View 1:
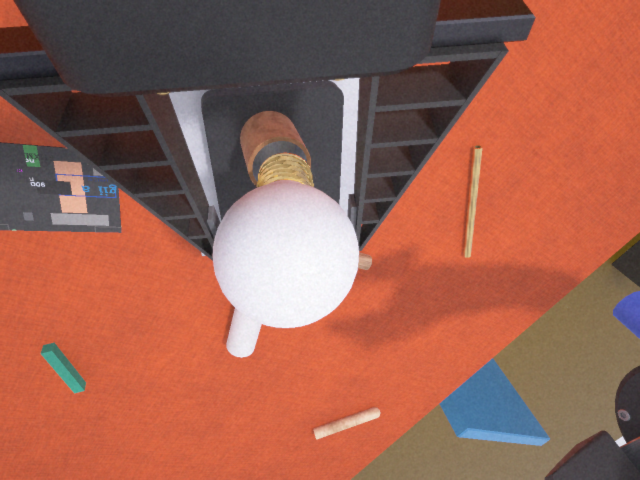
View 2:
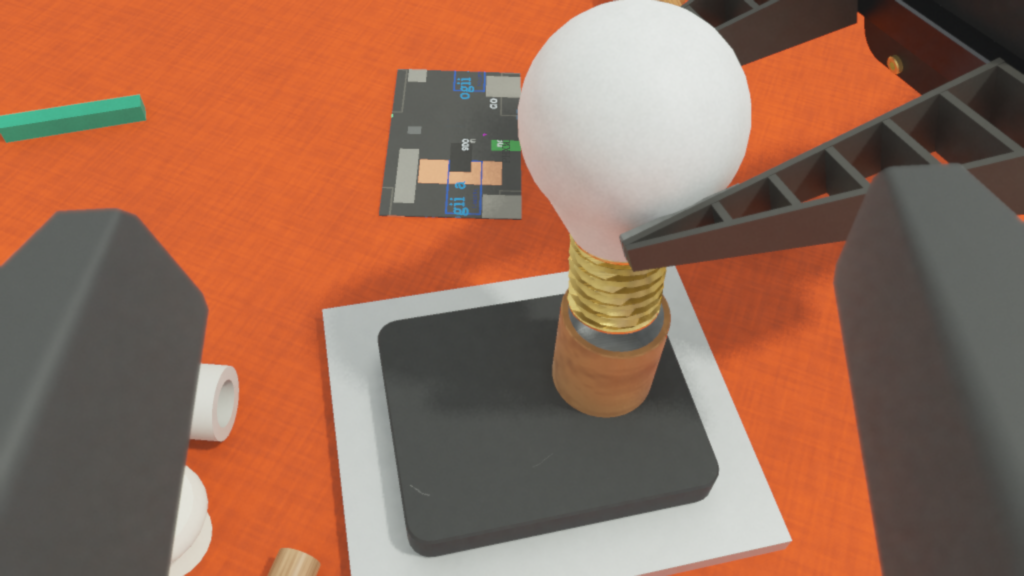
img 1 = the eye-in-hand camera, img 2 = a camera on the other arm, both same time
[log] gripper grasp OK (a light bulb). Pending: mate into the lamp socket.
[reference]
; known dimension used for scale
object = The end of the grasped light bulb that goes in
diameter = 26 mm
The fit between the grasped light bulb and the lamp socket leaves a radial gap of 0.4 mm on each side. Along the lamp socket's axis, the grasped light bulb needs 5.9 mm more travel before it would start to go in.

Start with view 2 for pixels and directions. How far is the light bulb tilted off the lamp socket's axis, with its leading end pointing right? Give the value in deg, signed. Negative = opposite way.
5

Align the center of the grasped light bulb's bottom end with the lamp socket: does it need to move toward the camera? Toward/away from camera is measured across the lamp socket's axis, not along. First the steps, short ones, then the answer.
View 2: leading end at (613, 303), lamp socket at (616, 311)
View 1: leading end at (285, 176), lamp socket at (280, 167)
Let g be the gap along the axis, d the offset away from view 2's camera, and s the offset to the right in view 2
s ≈ -1.1 mm
In view 2 it looks 2.0 mm out along the axis: 0.59 g + 0.8 d = 2.0
In view 1 it looks 4.7 mm out along the axis: 0.49 g - 0.6 d - 0.63 s = 4.7
Solving: g = 5.9 mm, d = -1.9 mm
Answer: No

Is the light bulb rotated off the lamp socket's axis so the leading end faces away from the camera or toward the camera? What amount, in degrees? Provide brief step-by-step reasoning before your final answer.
Leading end at (613, 303)
50 mm back along its center line: (629, 147)
If it were straight, that would be at (642, 173)
The difference has a component of 25.1 px away from the camera
At about 3.04 px/mm, that's 25.1 / 3.04 = 8.3 mm
Its tail end leans asin(8.3 / 50) = 10° that way, so its leading end points toward the camera
Answer: Toward, 10 deg
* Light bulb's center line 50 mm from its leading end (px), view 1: (286, 241)
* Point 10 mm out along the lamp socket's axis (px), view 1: (284, 177)
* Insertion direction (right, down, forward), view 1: [-0.26, -0.60, 0.76]
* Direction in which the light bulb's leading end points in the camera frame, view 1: [-0.08, -0.62, 0.78]
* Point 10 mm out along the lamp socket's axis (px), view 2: (621, 289)
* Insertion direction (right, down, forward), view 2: [-0.05, 0.61, 0.79]
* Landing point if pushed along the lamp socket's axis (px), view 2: (611, 315)
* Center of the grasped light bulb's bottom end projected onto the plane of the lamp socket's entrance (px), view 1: (282, 170)

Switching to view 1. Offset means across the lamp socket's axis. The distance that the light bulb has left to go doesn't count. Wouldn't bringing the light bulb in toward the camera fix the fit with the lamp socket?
Yes

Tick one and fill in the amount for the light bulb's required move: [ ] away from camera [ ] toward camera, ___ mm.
Toward camera, 2.1 mm

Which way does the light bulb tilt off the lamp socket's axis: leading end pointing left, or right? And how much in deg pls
Right, 10 deg

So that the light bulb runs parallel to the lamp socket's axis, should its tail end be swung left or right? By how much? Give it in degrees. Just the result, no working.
Right, 10 deg
